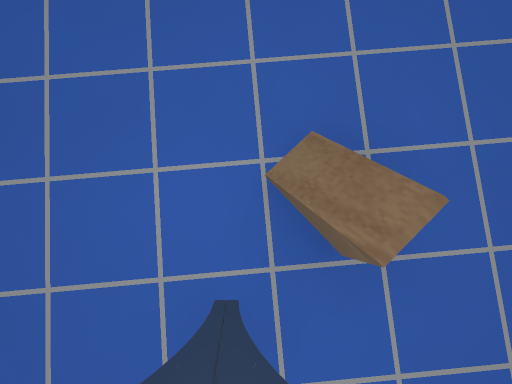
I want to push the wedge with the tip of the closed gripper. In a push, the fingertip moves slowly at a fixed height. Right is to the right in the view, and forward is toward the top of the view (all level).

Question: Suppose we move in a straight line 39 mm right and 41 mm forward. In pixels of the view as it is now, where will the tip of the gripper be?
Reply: (328, 197)

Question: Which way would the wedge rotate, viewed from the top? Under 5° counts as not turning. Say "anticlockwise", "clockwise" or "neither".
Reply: clockwise
